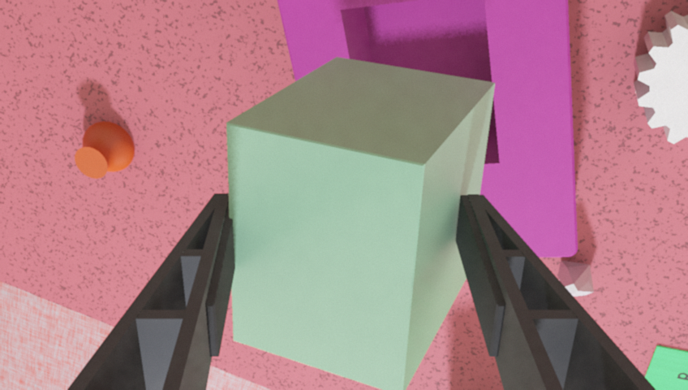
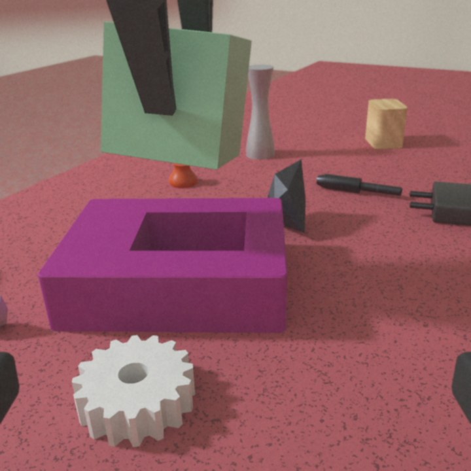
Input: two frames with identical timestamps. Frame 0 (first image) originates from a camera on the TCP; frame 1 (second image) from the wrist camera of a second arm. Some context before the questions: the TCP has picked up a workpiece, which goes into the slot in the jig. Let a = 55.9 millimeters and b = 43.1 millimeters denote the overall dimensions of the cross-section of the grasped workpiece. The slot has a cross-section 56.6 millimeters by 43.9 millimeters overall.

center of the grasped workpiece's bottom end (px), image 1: [404, 167]
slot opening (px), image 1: [422, 88]
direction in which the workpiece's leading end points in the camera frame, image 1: [0.41, -0.39, 0.82]
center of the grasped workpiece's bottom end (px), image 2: [174, 154]
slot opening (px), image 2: [191, 230]
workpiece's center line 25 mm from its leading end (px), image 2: [177, 101]
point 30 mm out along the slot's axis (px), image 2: [187, 176]
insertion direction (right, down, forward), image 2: [0.03, 0.88, 0.47]
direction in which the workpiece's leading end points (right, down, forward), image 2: [-0.10, 0.94, 0.32]
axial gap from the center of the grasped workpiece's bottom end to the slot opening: 42.0 mm
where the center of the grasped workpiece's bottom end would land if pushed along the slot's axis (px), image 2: [180, 230]
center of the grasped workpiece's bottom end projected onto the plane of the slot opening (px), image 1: [425, 105]
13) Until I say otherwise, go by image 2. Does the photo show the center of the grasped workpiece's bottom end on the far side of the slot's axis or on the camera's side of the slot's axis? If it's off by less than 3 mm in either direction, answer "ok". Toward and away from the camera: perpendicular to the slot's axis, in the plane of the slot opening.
ok
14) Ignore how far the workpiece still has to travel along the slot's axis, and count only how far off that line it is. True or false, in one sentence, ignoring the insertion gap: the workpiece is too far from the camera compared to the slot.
True, it is too far from the camera.
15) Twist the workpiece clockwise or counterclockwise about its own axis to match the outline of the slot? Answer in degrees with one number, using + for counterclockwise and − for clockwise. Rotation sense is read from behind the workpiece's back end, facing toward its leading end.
11.4
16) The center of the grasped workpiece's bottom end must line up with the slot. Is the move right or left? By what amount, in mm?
5.8 mm right
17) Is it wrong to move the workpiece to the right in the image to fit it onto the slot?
No
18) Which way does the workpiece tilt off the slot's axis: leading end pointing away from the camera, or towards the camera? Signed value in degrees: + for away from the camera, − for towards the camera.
-8.5
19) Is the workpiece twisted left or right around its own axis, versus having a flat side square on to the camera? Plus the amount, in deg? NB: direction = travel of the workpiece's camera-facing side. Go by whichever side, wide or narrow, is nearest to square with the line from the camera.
19.2 degrees left
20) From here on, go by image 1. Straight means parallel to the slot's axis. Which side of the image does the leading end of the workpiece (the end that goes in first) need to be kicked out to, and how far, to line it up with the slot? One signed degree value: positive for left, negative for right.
11.7°
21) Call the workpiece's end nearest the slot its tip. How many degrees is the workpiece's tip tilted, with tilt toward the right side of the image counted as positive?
11.7°
